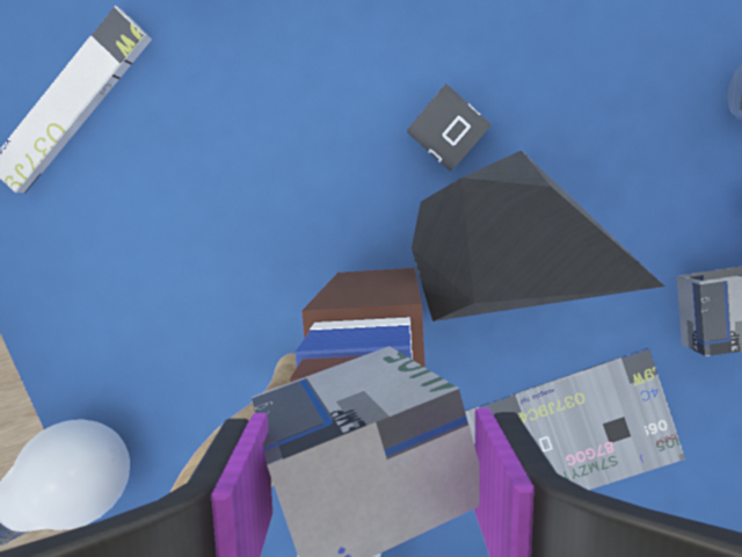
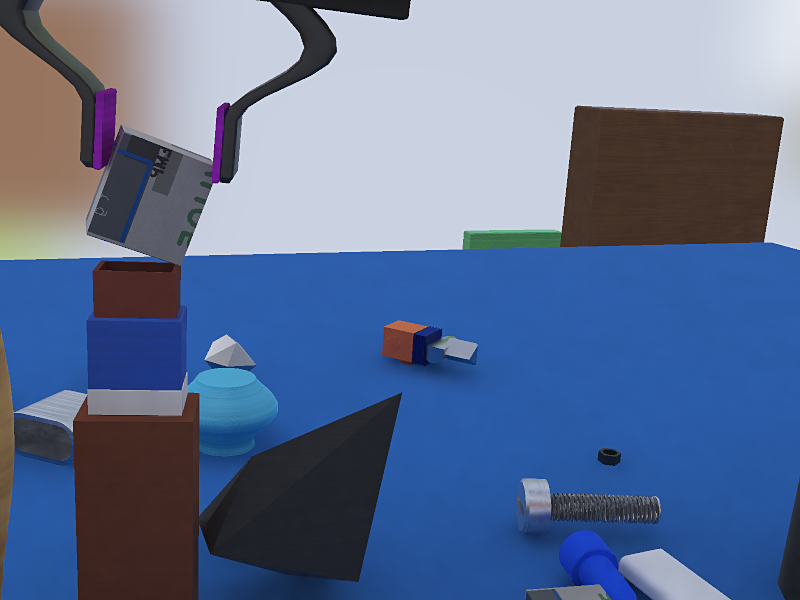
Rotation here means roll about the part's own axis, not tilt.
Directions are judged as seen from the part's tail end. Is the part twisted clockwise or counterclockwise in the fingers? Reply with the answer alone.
Counterclockwise
